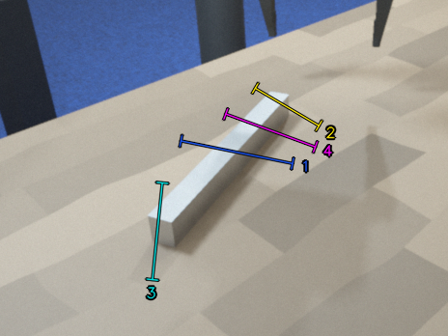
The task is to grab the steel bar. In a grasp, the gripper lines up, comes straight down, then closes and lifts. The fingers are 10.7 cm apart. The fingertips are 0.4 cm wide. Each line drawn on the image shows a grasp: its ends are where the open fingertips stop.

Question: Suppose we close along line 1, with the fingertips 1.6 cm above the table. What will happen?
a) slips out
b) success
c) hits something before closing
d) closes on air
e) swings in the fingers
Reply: b
